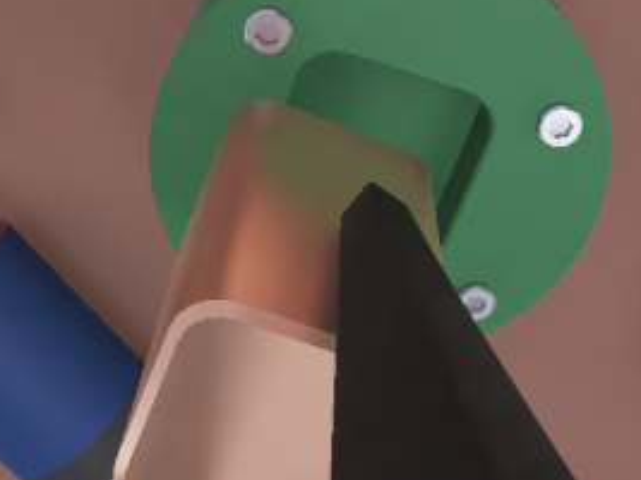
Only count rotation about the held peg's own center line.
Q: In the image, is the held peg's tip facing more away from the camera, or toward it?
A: Away
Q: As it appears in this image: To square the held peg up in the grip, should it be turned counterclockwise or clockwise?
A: Clockwise
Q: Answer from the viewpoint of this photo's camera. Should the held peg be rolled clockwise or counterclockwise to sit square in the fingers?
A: Clockwise
